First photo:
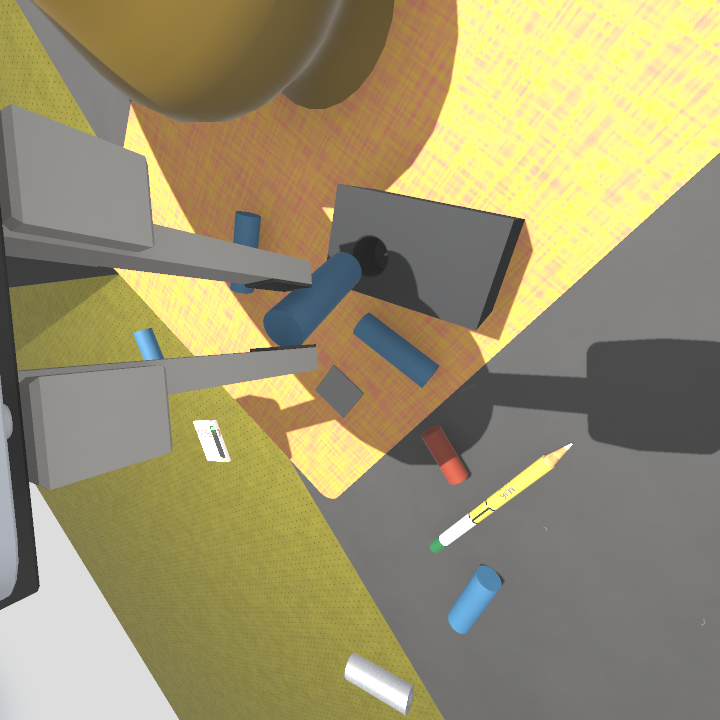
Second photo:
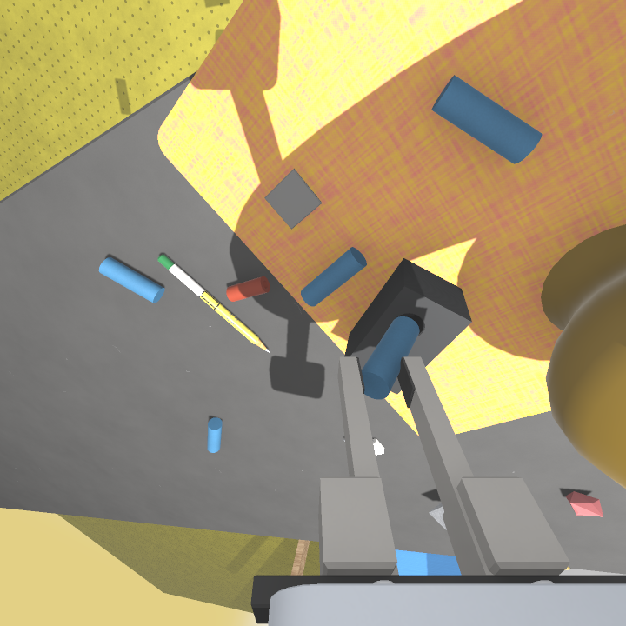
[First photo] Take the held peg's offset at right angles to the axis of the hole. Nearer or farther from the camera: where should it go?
nearer
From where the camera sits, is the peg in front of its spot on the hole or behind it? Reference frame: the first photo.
behind
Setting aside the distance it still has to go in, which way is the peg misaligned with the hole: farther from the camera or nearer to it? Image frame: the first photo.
Farther
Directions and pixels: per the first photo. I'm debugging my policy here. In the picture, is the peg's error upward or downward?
Downward
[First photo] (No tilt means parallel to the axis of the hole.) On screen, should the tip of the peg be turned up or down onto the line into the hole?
down
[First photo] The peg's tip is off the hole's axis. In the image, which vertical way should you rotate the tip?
Down
